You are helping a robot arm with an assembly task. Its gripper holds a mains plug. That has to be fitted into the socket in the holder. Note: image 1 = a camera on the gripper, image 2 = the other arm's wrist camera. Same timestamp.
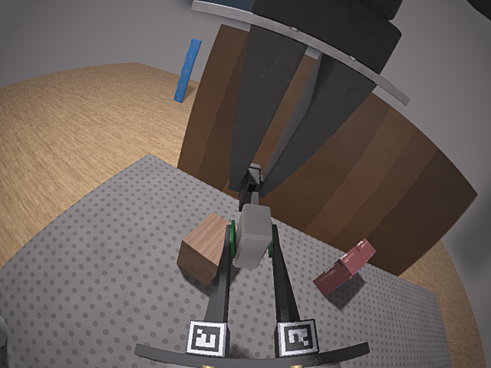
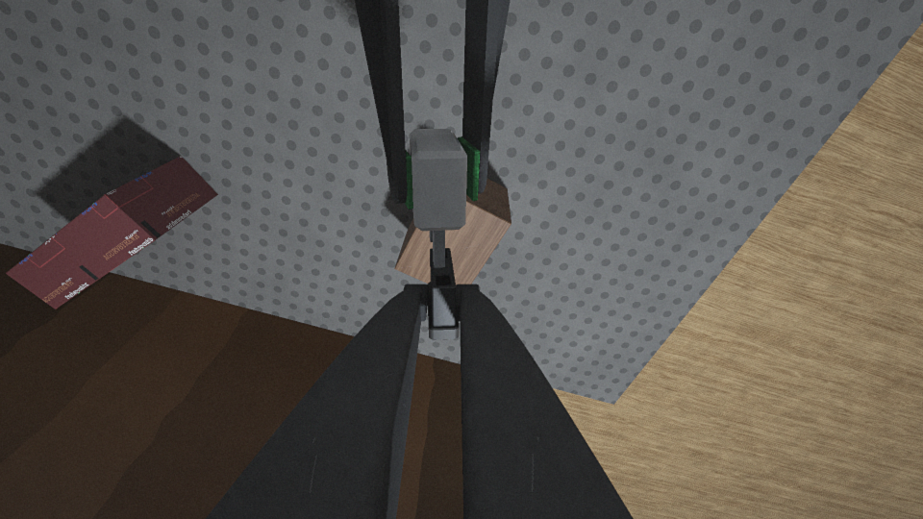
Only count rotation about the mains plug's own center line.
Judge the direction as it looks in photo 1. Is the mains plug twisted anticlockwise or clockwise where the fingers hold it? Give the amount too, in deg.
clockwise, 13 degrees
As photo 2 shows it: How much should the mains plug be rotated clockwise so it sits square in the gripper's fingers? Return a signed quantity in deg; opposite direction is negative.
-13
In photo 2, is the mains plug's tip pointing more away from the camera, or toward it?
away
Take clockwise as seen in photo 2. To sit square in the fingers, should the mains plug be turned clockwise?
no
